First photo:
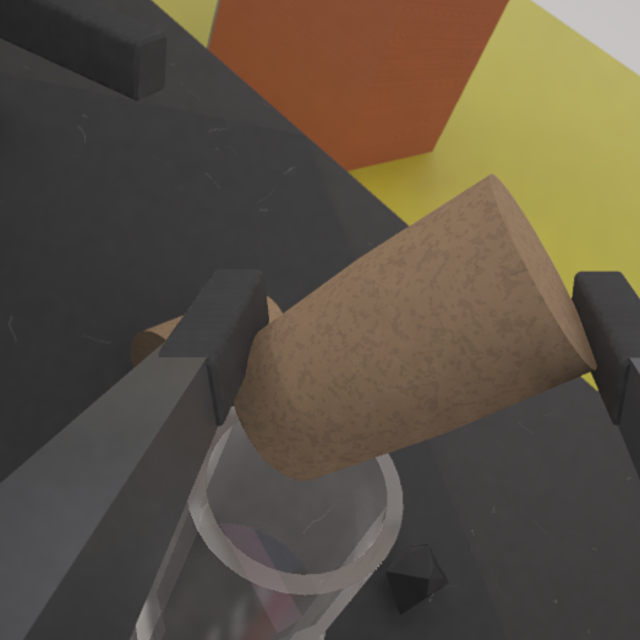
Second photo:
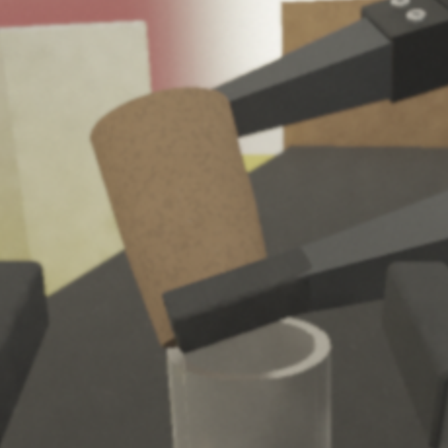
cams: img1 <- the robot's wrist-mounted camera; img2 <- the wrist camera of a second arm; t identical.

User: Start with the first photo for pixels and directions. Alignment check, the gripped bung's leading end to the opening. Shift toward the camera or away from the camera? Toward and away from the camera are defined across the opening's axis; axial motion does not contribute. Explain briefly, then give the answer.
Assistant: The first photo: tip at (285, 406), opening at (301, 482)
The second photo: tip at (220, 330), opening at (248, 344)
Let g be the gap along the axis, d the offset away from the first photo's camera, and s the offset to the right in the first photo
s ≈ -7.8 mm
In the first photo it looks 8.7 mm out along the axis: 0.58 g + 0.82 d + 0.05 s = 8.7
In the second photo it looks 3.1 mm out along the axis: 0.92 g - 0.04 d + 0.4 s = 3.1
Solving: g = 7.0 mm, d = 6.1 mm
So: toward
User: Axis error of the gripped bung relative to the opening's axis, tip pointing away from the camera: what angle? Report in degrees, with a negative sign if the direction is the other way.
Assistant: -13
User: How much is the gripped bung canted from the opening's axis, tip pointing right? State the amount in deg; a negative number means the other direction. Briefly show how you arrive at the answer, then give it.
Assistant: Tip at (285, 406)
30 mm back along its center line: (447, 321)
If it were straight, that would be at (352, 268)
The difference has a component of 110.9 px right
At about 7.28 px/mm, that's 110.9 / 7.28 = 15.2 mm
Its tail end leans asin(15.2 / 30) = 30° that way, so its tip points left
So: -30
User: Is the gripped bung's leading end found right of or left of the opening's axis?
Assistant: left
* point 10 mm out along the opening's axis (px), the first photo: (322, 447)
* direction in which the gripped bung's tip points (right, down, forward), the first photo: [-0.84, 0.46, 0.28]
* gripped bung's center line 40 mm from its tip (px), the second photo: (167, 148)
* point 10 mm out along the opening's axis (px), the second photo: (246, 300)
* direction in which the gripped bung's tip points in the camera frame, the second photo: [0.28, 0.94, -0.18]
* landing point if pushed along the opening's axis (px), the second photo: (221, 362)
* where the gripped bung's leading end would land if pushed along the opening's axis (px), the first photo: (273, 432)
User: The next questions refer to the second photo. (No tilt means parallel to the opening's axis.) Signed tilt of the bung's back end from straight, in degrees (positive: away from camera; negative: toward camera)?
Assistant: +30°
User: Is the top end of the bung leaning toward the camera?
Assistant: No
